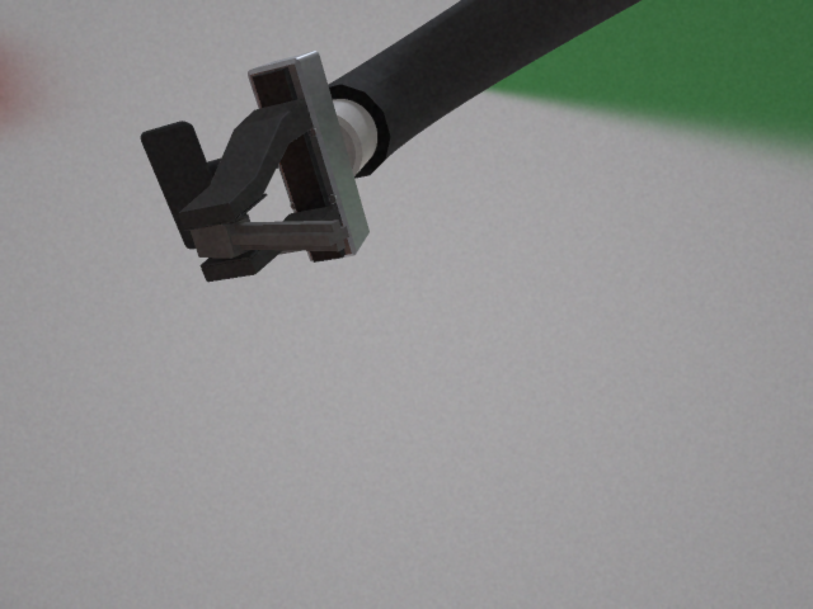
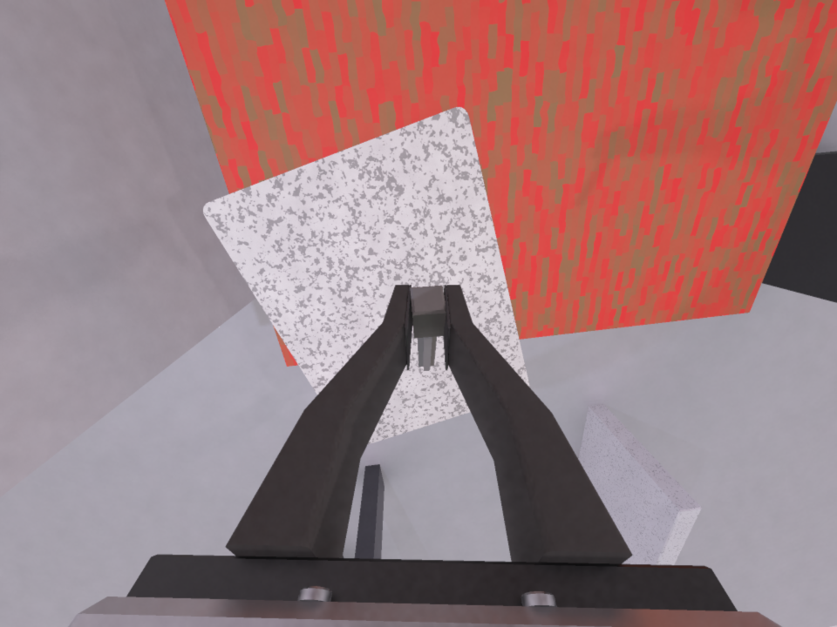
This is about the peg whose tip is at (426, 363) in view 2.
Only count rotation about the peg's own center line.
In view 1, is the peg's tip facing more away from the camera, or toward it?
Toward
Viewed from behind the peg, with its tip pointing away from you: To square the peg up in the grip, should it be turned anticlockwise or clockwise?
Clockwise
